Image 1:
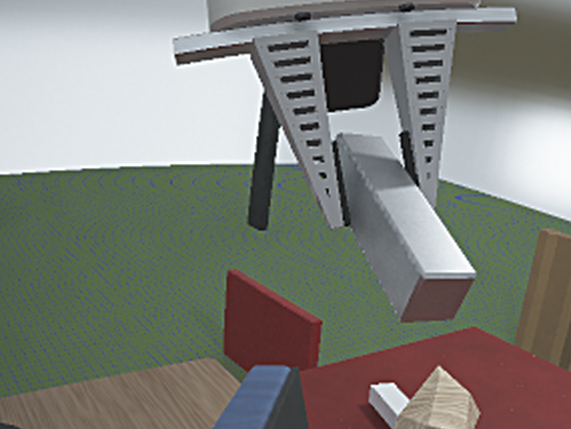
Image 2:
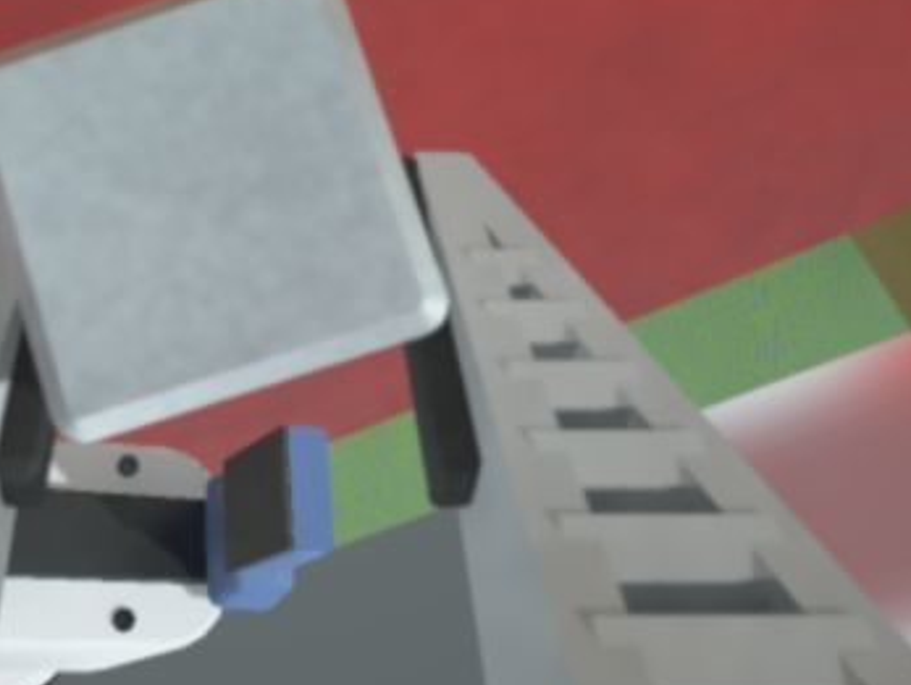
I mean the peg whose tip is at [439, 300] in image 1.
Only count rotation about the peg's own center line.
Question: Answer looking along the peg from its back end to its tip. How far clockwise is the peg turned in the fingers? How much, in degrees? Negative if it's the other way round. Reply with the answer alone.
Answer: -18
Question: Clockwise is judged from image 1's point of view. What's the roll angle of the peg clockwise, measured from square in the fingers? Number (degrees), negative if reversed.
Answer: 18
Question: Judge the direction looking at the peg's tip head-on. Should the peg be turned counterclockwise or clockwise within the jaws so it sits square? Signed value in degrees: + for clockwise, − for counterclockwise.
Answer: -18
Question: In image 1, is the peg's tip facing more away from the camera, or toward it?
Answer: Toward
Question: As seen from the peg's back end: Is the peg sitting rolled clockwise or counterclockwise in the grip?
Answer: Counterclockwise
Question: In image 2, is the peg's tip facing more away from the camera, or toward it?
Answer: Away
